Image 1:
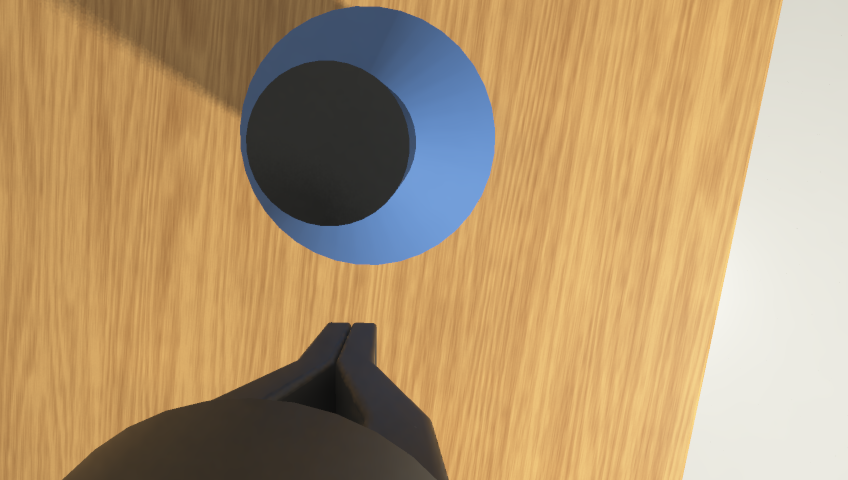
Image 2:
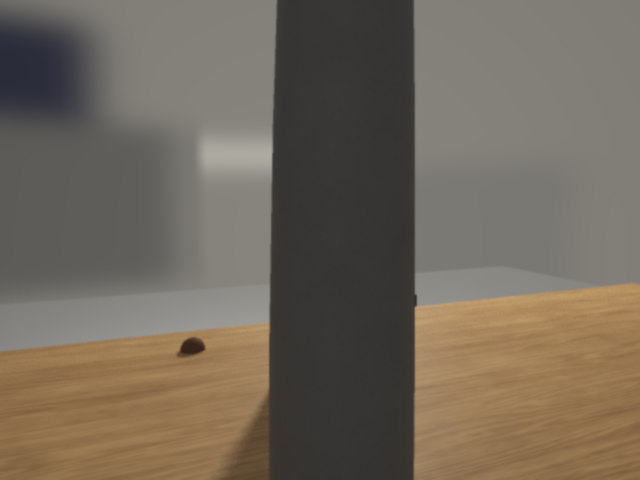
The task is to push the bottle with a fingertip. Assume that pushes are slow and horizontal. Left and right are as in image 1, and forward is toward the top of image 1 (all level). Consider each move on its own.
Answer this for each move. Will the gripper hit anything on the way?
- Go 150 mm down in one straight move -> Yes
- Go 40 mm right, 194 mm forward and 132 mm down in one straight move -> Yes
